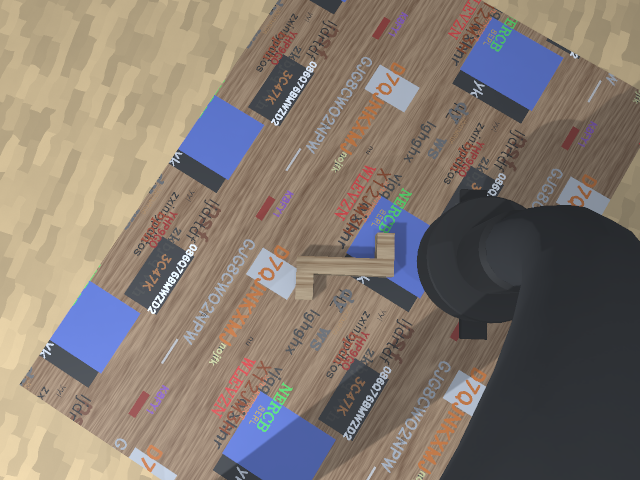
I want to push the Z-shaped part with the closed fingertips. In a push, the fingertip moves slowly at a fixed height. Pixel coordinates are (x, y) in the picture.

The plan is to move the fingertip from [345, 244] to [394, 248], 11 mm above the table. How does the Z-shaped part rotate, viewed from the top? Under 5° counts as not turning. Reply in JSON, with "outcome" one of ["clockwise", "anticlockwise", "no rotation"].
{"outcome": "clockwise"}
